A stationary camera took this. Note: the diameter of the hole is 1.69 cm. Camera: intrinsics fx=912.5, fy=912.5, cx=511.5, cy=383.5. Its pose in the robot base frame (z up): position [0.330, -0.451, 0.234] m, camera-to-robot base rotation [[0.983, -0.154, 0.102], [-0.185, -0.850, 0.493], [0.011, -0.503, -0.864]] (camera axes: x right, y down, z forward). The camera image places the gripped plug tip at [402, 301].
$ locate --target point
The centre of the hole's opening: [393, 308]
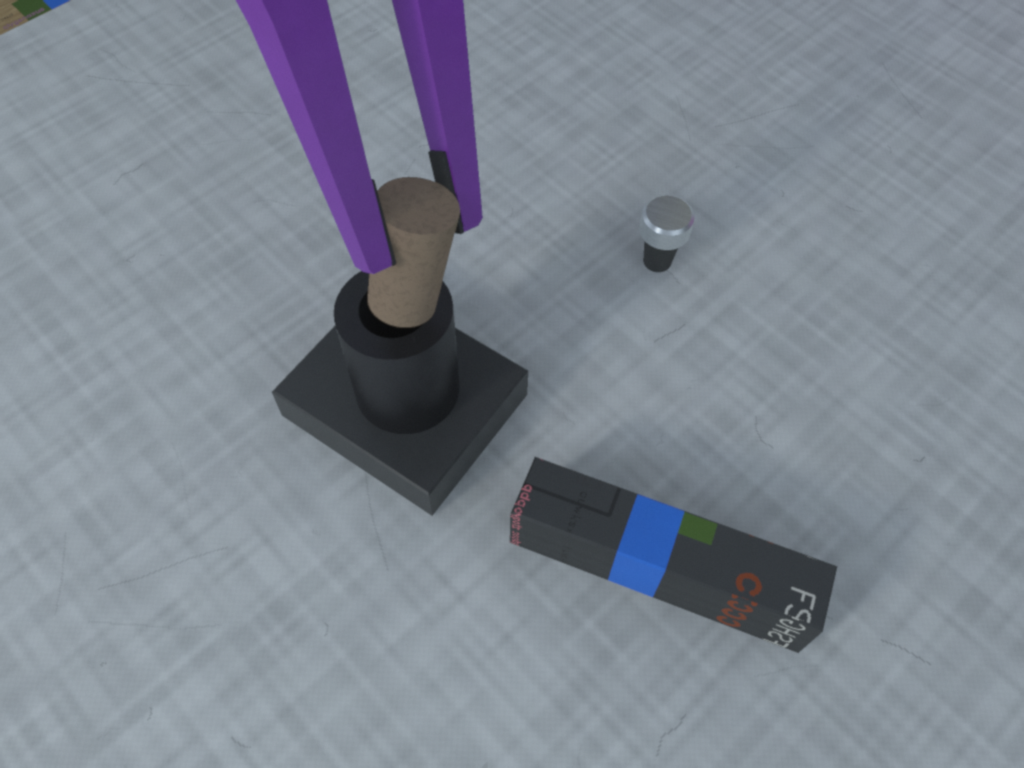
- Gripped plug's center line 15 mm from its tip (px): [409, 254]
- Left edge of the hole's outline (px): [358, 314]
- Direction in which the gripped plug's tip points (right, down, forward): [-0.20, 0.62, 0.76]
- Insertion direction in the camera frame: [-0.01, 0.50, 0.86]
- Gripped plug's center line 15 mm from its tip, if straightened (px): [395, 261]
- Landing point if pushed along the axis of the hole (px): [405, 322]

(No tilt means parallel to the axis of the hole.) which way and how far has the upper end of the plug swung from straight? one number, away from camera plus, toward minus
+6.4°

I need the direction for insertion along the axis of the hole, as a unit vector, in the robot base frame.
[0.00, 0.00, -1.00]

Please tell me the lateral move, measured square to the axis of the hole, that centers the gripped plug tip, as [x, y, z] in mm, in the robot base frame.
[-2.3, 4.4, 0.0]

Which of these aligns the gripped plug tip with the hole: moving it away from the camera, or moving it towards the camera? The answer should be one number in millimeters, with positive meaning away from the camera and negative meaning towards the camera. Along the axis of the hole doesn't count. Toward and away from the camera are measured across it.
4

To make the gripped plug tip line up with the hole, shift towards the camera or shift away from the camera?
Away

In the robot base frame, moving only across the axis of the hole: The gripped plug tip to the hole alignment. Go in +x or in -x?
-x

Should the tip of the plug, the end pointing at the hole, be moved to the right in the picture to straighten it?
Yes

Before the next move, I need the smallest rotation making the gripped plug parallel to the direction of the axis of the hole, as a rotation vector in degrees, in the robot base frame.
[6, -12, 0]
